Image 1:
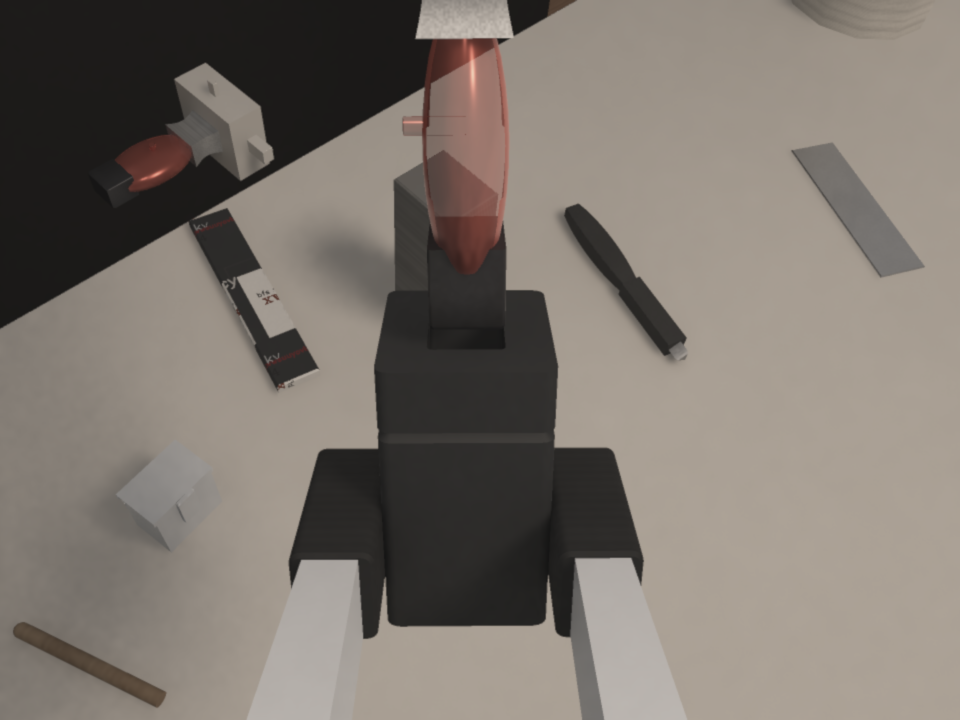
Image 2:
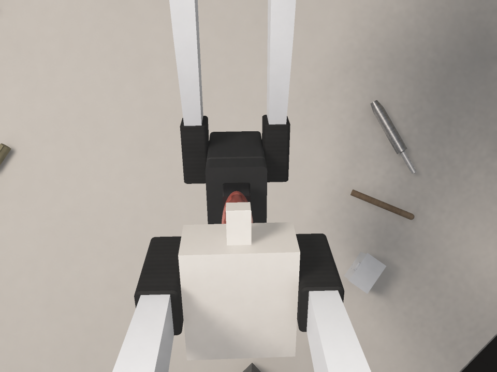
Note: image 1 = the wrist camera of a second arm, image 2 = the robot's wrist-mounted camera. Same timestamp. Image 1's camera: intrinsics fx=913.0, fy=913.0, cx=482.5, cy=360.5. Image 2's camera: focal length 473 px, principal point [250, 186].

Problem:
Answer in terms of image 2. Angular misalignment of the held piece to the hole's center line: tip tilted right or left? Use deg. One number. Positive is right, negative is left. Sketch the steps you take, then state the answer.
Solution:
Tip at [236, 198]
50 mm back along its center line: [239, 281]
If it were straight, that would be at [238, 281]
The difference has a component of 1.2 px right
At about 3.67 px/mm, that's 1.2 / 3.67 = 0.3 mm
Its rear end leans asin(0.3 / 50) = 0° that way
Answer: 0

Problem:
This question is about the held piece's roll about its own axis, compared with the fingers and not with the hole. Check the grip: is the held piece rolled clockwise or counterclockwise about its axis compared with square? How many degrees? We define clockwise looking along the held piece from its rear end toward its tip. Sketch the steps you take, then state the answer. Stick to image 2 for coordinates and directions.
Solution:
Across its tip, its midline runs from [224, 199] to [248, 198]
Square in the fingers, that would run from [224, 199] to [248, 198]
So it's rolled about 0°
Answer: 0 degrees

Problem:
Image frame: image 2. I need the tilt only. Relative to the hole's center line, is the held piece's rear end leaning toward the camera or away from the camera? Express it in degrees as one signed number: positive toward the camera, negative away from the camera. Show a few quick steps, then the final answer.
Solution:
Tip at [236, 198]
50 mm back along its center line: [239, 281]
If it were straight, that would be at [238, 281]
The difference has a component of 0.1 px toward the camera
At about 2.99 px/mm, that's 0.1 / 2.99 = 0.0 mm
Its rear end leans asin(0.0 / 50) = 0° that way
Answer: 0

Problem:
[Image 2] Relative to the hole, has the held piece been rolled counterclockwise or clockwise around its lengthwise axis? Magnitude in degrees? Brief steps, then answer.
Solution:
Across its tip, its midline runs from [224, 199] to [248, 198]
Matched to the hole, that would run from [224, 199] to [248, 198]
So it's rolled about 0°
Answer: 0 degrees

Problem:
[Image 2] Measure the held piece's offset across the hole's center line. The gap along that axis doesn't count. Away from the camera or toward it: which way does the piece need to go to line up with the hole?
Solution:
away

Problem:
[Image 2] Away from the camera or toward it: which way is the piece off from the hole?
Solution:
toward

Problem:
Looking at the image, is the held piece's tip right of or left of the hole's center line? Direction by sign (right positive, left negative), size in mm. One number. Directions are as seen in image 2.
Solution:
-0.1

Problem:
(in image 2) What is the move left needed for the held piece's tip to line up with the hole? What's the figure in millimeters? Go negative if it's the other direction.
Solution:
-0.1
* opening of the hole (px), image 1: [466, 327]
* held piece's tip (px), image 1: [467, 309]
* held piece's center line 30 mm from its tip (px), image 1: [465, 72]
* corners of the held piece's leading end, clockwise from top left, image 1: [434, 291], [500, 291], [503, 329], [431, 329]
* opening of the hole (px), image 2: [236, 198]
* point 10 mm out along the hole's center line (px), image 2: [237, 211]
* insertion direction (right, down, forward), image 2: [-0.04, -0.43, 0.90]
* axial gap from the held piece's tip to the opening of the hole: 3.4 mm
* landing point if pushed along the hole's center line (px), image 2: [236, 194]
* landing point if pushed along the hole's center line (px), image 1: [467, 333]
